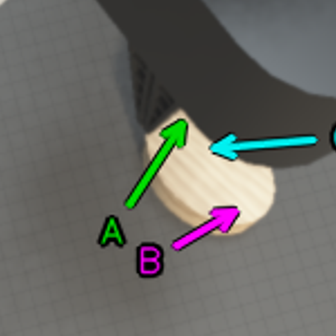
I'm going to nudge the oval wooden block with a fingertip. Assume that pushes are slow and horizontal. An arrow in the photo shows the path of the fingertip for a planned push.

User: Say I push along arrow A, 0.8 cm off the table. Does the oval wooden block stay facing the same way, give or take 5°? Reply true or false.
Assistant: false
